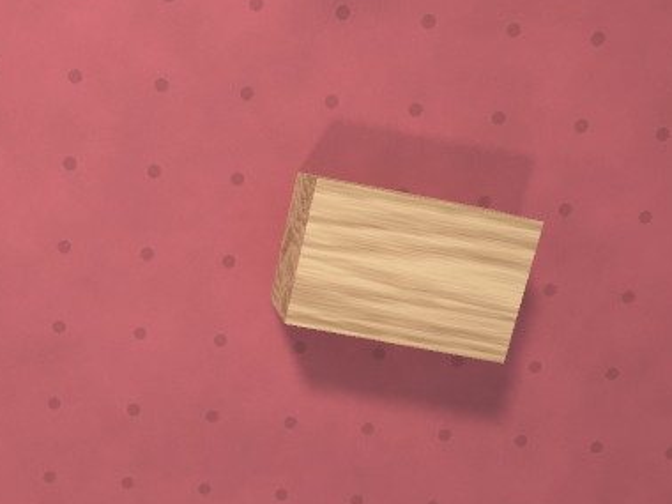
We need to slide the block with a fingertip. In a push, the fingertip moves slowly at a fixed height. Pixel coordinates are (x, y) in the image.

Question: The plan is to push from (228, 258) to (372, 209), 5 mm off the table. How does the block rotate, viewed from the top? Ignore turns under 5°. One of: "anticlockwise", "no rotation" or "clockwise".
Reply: clockwise

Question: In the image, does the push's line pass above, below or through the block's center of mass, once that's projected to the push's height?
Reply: Above it

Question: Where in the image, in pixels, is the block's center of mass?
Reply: (395, 263)
